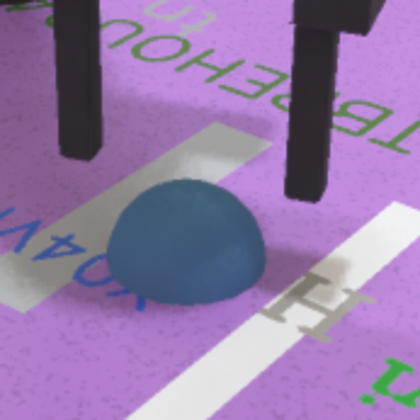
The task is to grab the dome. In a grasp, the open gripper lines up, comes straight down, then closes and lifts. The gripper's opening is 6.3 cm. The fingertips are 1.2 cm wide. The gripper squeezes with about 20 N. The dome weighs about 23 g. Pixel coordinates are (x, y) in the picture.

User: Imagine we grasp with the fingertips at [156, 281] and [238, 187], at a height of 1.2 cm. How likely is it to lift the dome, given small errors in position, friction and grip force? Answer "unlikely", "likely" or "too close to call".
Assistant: too close to call
